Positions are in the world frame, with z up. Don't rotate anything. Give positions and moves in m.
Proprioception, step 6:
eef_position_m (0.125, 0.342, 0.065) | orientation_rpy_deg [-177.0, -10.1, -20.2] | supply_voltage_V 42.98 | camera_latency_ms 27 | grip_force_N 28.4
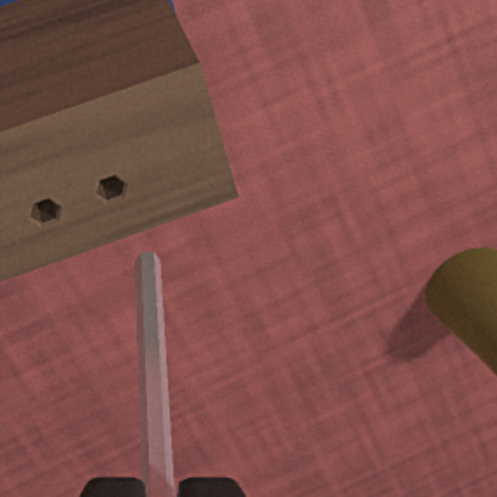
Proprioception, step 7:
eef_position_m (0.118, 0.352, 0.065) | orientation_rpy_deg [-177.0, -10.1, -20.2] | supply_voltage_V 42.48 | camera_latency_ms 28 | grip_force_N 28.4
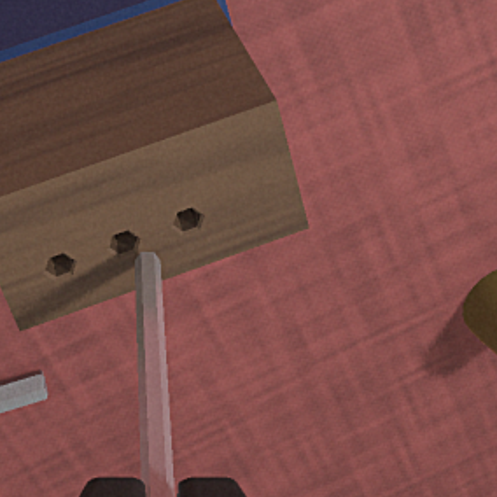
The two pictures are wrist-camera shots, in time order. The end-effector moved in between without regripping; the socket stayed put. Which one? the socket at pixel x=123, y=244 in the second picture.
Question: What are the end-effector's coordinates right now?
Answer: (0.118, 0.352, 0.065)
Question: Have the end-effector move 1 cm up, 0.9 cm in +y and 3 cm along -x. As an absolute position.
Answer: (0.088, 0.361, 0.075)
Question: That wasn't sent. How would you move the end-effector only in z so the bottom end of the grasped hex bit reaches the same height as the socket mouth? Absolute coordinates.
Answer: (0.118, 0.352, 0.063)
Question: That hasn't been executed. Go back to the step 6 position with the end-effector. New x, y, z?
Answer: (0.125, 0.342, 0.065)
